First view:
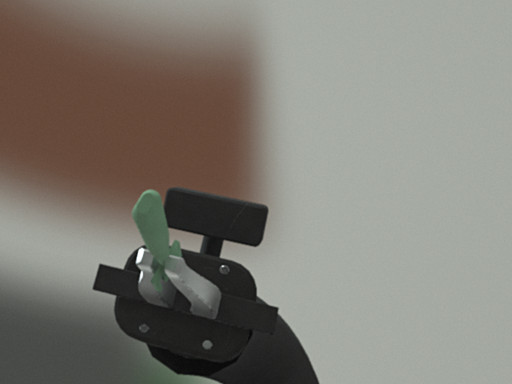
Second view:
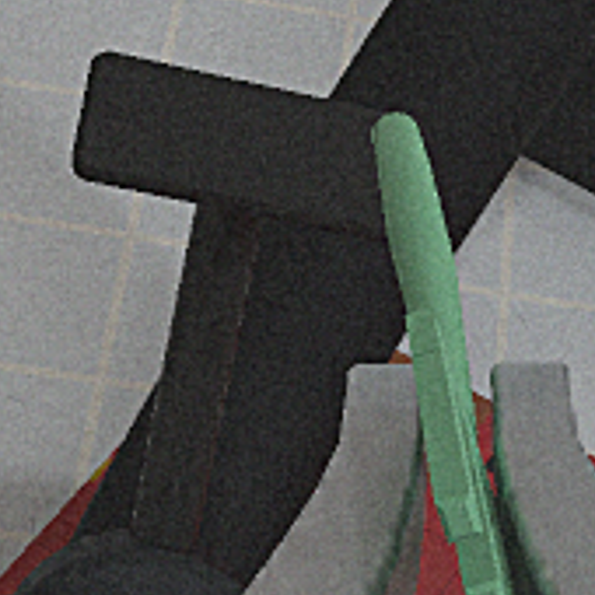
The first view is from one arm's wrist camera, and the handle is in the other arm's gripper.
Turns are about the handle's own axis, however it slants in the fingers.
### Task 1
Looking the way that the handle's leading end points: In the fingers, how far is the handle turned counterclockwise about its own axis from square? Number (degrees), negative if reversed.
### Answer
17

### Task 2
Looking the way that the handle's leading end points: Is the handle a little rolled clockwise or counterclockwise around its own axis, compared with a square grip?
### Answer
counterclockwise

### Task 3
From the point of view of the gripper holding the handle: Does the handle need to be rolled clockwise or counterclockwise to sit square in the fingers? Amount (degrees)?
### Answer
17 degrees clockwise

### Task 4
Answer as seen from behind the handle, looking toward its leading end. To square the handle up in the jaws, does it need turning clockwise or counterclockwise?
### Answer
clockwise
